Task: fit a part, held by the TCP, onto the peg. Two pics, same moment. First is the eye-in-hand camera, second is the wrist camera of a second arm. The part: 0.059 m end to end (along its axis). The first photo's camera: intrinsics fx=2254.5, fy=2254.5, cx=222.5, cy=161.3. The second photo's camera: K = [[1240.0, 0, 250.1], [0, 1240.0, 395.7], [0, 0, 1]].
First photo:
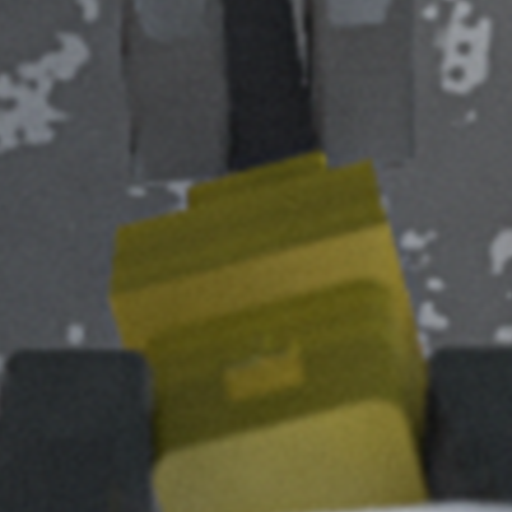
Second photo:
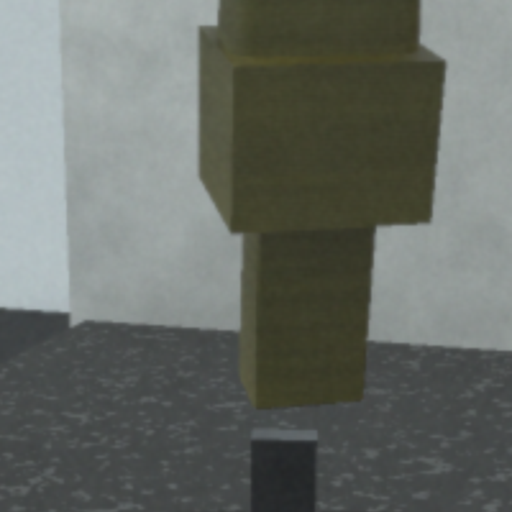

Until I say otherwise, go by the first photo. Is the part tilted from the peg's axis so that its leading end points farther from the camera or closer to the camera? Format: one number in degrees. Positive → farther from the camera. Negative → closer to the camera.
11
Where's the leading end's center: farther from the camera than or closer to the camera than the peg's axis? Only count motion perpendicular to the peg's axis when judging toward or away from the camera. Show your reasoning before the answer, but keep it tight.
The first photo: leading end at [266, 214], peg at [281, 212]
The second photo: leading end at [300, 389], peg at [284, 434]
Let g be the gap along the axis, d the offset away from the first photo's camera, and s the offset to the right in the first photo
s ≈ -1.4 mm
In the first photo it looks 0.0 mm out along the axis: 0.49 g + 0.87 d + 0.01 s = 0.0
In the second photo it looks 5.2 mm out along the axis: 0.95 g + 0.31 d - 0.03 s = 5.2
Solving: g = 6.6 mm, d = -3.7 mm
Final answer: closer
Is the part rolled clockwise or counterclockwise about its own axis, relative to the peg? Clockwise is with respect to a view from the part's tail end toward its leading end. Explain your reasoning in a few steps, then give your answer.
Across its leading end, its midline runs from [197, 232] to [335, 196]
Matched to the peg, that would run from [194, 214] to [338, 214]
So it's rolled about 15° counterclockwise
Final answer: counterclockwise
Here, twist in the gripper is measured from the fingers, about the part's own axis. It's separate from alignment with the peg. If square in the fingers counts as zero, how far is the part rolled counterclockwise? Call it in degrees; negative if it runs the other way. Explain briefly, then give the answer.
Across its leading end, its midline runs from [197, 232] to [335, 196]
Square in the fingers, that would run from [194, 214] to [338, 214]
So it's rolled about 15° counterclockwise
Final answer: 15
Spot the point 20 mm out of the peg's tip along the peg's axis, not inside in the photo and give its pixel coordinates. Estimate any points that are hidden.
[296, 327]
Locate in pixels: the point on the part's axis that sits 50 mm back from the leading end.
[287, 442]
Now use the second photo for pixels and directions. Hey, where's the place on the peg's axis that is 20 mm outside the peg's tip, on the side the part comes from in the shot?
[286, 267]
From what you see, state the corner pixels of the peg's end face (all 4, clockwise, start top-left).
[253, 428], [317, 430], [316, 440], [251, 439]
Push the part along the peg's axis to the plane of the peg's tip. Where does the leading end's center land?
[299, 444]
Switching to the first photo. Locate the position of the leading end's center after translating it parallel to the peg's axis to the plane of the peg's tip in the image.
[262, 179]
